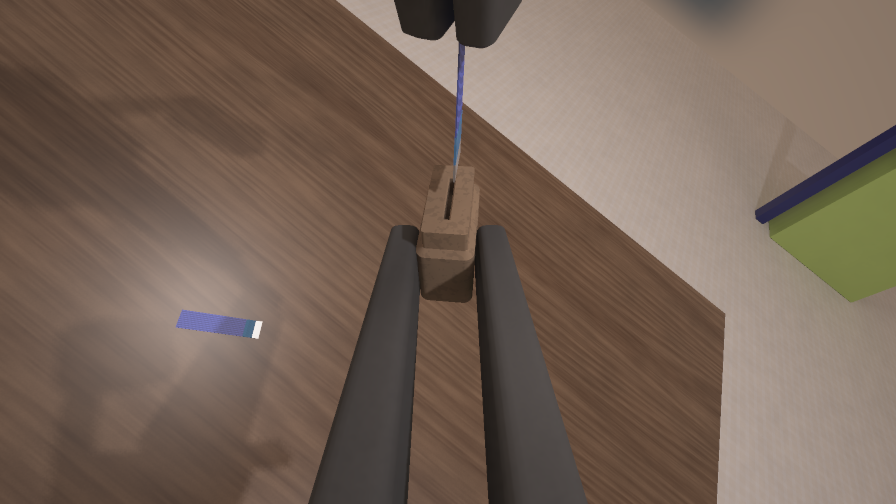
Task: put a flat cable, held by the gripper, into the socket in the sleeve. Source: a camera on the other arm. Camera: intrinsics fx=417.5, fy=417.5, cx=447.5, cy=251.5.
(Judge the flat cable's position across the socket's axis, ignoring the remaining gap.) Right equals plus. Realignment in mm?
-2 mm
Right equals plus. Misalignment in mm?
2 mm
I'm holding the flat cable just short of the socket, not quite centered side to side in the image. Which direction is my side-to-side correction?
Leftward.
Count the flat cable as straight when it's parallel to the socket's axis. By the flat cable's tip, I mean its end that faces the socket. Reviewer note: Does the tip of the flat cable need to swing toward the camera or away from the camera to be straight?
The tip needs to swing 7° away from the camera.
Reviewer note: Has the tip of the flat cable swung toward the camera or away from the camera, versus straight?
The tip has swung 7° toward the camera.
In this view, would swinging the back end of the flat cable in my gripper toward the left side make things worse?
No
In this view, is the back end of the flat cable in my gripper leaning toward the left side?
No
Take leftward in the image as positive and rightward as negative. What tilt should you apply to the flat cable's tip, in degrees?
-2°
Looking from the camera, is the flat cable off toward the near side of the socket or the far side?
Far side
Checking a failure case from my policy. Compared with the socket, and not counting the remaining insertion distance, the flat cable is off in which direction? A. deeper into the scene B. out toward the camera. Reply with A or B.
A
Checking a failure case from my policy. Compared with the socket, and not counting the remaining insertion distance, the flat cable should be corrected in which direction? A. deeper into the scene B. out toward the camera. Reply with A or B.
B
